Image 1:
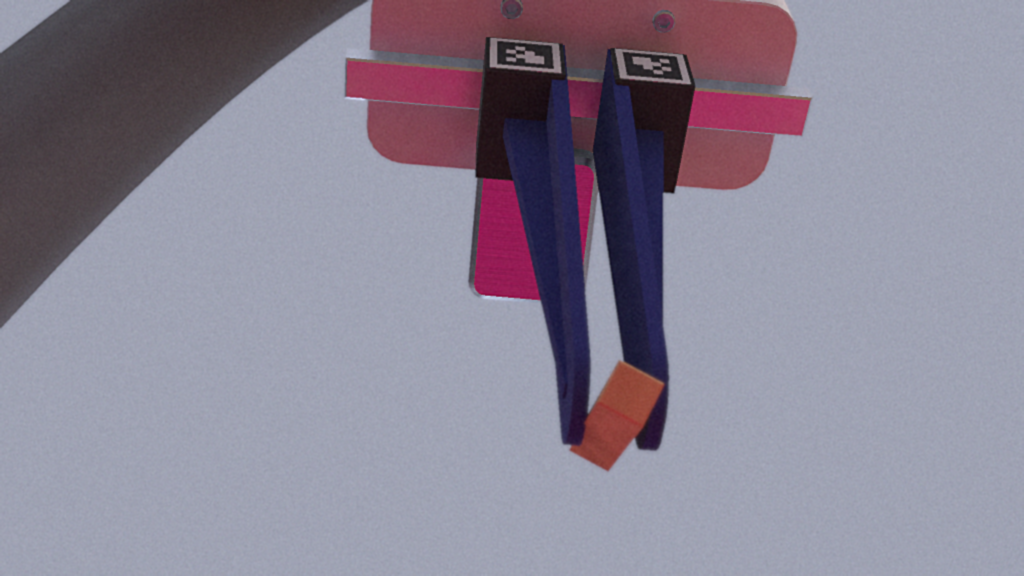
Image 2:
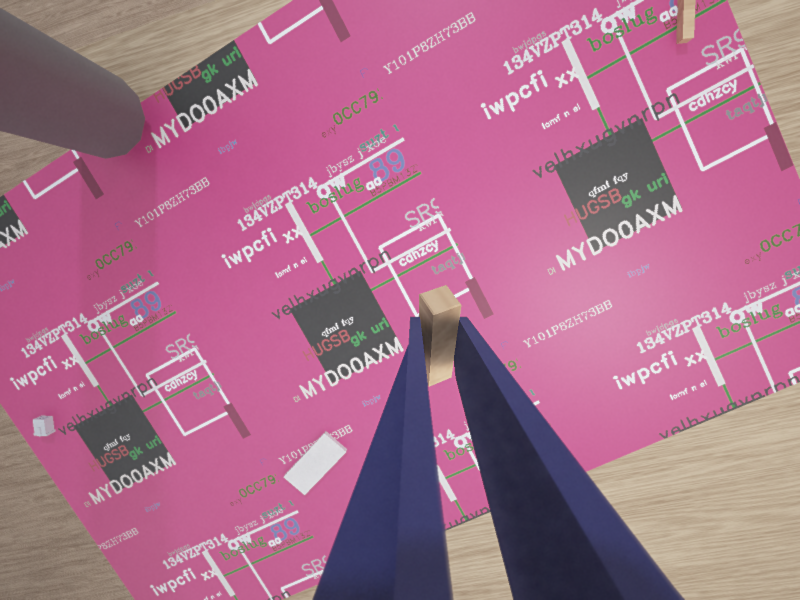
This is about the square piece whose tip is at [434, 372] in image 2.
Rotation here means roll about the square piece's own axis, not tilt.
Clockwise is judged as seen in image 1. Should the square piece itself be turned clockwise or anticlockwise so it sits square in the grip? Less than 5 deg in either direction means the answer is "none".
Anticlockwise

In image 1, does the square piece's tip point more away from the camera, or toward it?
Toward

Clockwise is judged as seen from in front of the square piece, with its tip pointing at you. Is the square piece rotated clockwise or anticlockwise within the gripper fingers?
Clockwise

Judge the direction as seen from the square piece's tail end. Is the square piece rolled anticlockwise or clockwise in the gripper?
Anticlockwise
